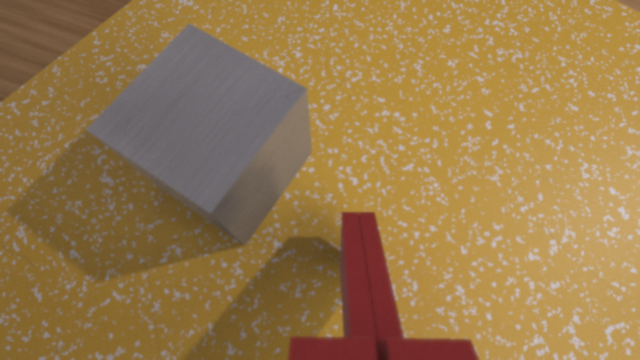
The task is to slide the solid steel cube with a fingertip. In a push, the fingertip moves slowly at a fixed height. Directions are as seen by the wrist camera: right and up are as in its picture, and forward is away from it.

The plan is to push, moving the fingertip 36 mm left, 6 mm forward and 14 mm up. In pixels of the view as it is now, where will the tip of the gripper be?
[244, 193]

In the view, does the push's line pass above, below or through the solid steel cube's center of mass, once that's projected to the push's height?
Below it

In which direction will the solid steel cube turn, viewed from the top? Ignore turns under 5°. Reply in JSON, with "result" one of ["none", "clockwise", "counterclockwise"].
{"result": "clockwise"}
